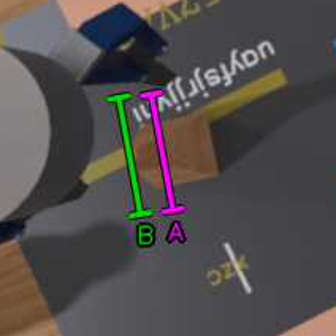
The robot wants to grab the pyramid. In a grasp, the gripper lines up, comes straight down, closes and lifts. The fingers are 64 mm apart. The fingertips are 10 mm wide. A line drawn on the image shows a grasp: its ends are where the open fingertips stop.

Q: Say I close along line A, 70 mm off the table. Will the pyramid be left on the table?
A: No
